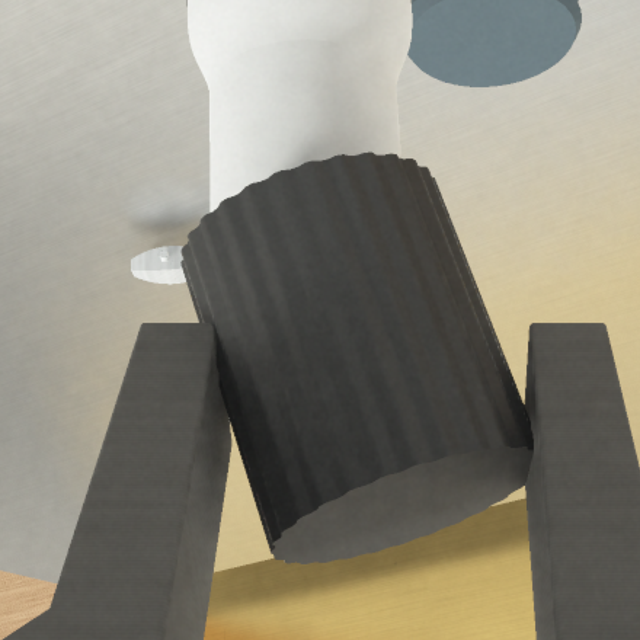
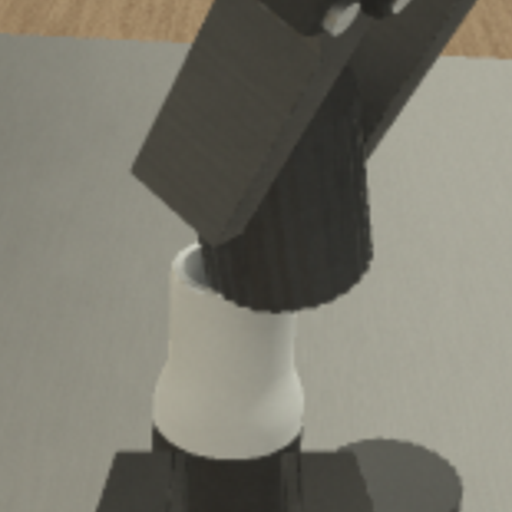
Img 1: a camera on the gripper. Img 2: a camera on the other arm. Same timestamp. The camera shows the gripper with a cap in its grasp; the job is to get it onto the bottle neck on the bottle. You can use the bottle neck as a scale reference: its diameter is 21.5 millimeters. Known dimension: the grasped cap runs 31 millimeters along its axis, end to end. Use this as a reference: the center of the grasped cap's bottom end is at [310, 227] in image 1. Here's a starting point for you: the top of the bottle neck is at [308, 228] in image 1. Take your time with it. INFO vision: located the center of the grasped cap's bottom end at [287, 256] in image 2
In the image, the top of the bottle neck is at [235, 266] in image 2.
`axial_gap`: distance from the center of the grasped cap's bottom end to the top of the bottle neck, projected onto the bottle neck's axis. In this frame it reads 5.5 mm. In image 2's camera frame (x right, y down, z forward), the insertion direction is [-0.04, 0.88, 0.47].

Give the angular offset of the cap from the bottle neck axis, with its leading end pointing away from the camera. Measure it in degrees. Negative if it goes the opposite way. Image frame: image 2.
12
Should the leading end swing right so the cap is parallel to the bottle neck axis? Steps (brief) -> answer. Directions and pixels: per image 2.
Leading end at [287, 256]
10 mm back along its center line: [281, 207]
If it were straight, that would be at [291, 200]
The difference has a component of 10.5 px left
At about 6.37 px/mm, that's 10.5 / 6.37 = 1.6 mm
Its tail end leans asin(1.6 / 10) = 9° that way, so its leading end points right
Answer: no
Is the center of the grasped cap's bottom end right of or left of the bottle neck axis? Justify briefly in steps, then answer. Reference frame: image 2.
Leading end at [287, 256], bottle neck at [235, 266]
Gap along the axis ≈ 5.5 mm
Pushed straight on, it lands at [285, 286]
Its miss has a component of 51.4 px right
Scale that way ≈ 6.06 px/mm
Offset = 51.4 / 6.06 = 8.5 mm
Answer: right
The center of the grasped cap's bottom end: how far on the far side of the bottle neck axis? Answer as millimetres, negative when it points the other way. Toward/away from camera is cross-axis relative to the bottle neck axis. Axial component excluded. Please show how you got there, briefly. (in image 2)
Image 2: leading end at [287, 256], bottle neck at [235, 266]
Image 1: leading end at [310, 227], bottle neck at [308, 228]
Let g be the gap along the axis, d the offset away from image 2's camera, and s the offset to the right in image 2
s ≈ 8.5 mm
In image 2 it looks 2.0 mm out along the axis: 0.88 g + 0.47 d - 0.01 s = 2.0
In image 1 it looks 0.2 mm across the axis (right is positive): -0.83 d - 0.56 s = 0.2
Solving: g = 5.6 mm, d = -6.0 mm
Answer: -6.0
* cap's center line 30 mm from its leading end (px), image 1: [405, 496]
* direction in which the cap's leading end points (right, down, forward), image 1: [-0.33, -0.88, 0.35]
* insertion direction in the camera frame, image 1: [-0.07, -0.91, 0.40]
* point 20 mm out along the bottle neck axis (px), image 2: [240, 156]
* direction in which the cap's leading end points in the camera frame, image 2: [0.13, 0.76, 0.63]
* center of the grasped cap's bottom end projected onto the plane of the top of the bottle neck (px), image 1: [309, 181]
